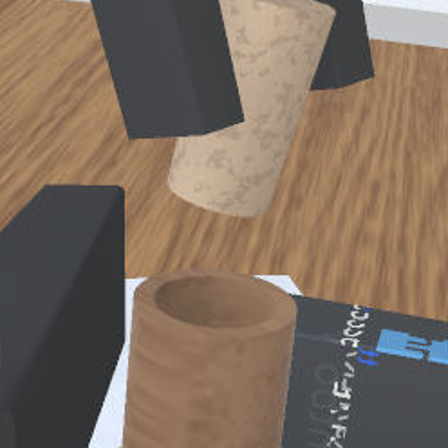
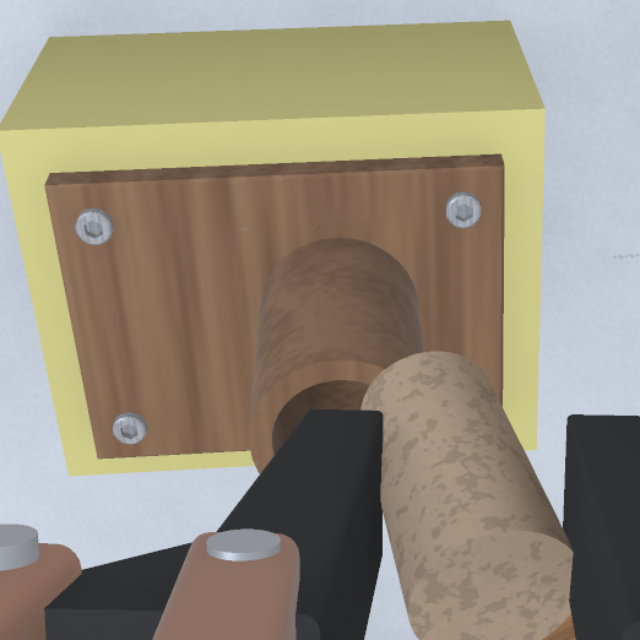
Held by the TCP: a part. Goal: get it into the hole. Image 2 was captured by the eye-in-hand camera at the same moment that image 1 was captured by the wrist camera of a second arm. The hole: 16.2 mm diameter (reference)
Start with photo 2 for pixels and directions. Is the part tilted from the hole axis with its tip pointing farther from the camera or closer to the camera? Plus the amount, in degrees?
closer, 6°
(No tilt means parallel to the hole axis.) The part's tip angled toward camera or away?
toward
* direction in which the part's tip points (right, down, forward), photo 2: [-0.24, -0.62, 0.75]
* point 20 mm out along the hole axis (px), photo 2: [344, 546]
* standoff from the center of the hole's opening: 9.7 mm
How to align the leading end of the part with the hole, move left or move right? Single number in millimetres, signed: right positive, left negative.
-9.6
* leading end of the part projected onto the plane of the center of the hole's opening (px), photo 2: [421, 360]
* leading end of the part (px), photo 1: [217, 195]
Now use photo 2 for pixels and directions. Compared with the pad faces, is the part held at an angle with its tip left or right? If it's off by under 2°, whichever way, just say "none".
left
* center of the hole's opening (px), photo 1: [215, 301]
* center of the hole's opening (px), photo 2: [342, 440]
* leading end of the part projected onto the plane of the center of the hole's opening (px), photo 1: [211, 260]
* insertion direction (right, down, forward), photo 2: [-0.08, -0.55, 0.83]
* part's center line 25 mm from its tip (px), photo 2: [486, 569]
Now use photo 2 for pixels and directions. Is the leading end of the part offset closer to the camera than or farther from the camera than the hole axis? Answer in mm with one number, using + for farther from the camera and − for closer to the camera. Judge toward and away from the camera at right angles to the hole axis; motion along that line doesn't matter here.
-9.9
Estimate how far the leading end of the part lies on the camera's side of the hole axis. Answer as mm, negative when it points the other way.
+9.9
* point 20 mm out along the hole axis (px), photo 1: [229, 156]
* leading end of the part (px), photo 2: [426, 406]
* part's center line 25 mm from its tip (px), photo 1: [268, 21]
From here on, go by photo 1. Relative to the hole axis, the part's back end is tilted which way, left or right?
right
